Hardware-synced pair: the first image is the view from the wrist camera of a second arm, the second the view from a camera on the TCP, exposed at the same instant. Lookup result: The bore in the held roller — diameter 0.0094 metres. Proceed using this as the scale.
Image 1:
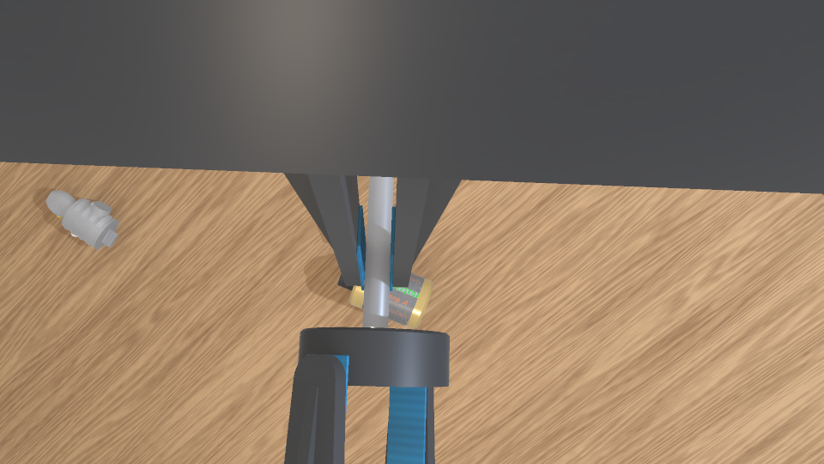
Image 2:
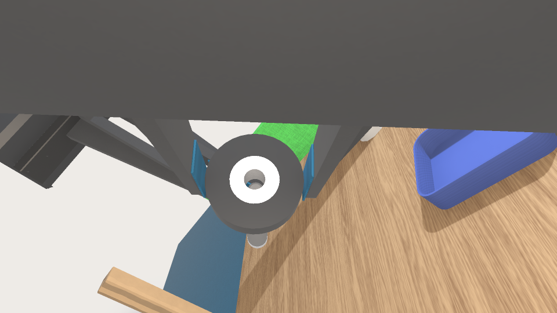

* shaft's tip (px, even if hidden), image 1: (375, 331)
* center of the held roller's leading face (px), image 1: (375, 332)
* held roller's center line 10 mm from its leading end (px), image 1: (374, 367)
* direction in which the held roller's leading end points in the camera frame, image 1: [0.03, -0.98, 0.22]
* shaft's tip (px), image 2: (255, 189)
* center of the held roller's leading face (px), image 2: (254, 188)
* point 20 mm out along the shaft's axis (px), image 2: (255, 176)
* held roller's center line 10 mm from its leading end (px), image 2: (254, 182)
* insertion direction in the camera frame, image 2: [-0.05, 0.35, 0.93]
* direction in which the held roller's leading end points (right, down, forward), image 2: [-0.05, 0.35, 0.93]
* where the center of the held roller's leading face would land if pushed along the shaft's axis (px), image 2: (254, 188)
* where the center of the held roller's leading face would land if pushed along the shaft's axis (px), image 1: (375, 331)
